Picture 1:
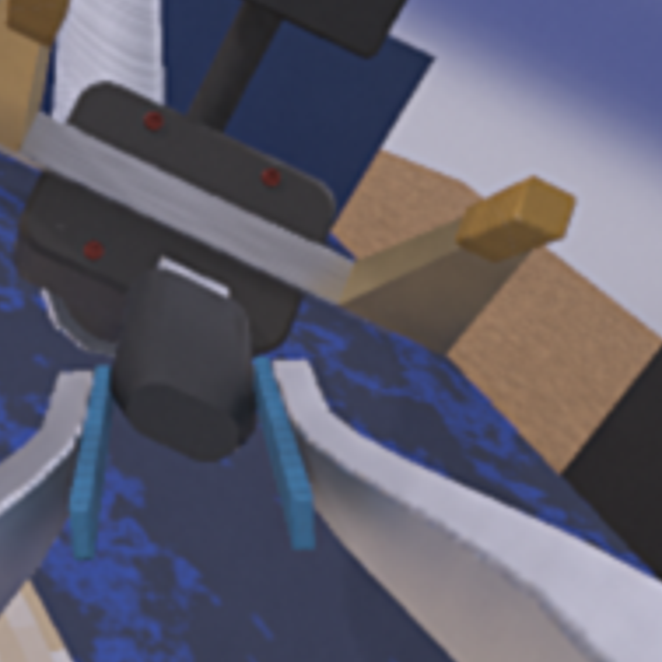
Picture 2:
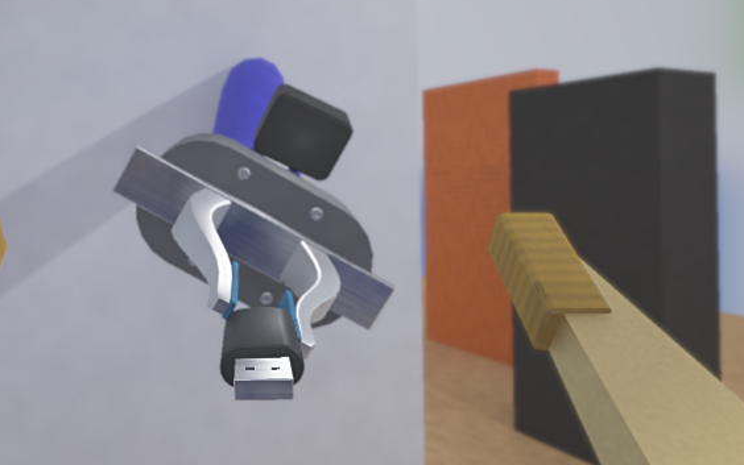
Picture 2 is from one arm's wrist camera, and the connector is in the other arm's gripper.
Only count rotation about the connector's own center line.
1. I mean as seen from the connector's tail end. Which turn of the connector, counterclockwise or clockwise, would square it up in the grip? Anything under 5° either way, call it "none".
counterclockwise
